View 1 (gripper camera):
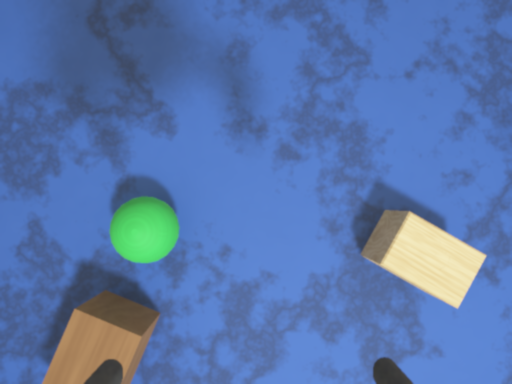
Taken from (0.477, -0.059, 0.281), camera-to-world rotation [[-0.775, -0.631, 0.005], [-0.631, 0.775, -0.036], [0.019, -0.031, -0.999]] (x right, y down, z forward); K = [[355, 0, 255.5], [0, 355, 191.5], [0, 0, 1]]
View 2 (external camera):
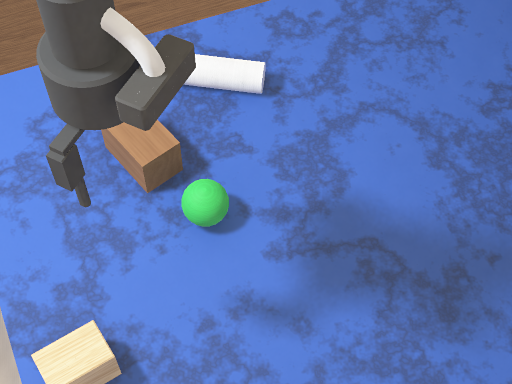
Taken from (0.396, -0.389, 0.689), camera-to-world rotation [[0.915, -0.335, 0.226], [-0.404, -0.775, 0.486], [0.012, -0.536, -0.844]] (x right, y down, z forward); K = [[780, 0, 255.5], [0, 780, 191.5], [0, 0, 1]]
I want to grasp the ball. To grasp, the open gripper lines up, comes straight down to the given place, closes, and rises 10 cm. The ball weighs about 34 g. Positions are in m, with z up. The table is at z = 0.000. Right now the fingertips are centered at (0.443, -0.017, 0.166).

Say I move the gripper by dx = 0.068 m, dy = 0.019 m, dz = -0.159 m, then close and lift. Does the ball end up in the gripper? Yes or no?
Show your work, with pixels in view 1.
Open fingertips: (113, 236) and (216, 236)
Their height above the table: 0.007 m
Way in: clear.
The fingers overlap it by 0.041 m from their tips.
Width at the pads: 0.045 m
Once gripped, the pads press on it about 20° from head-on.
Weight: about 34 g
Center of mass: (145, 229), 0.007 m horizontally from the middle of where it's gripped
The pads can hold that.
Answer: Yes
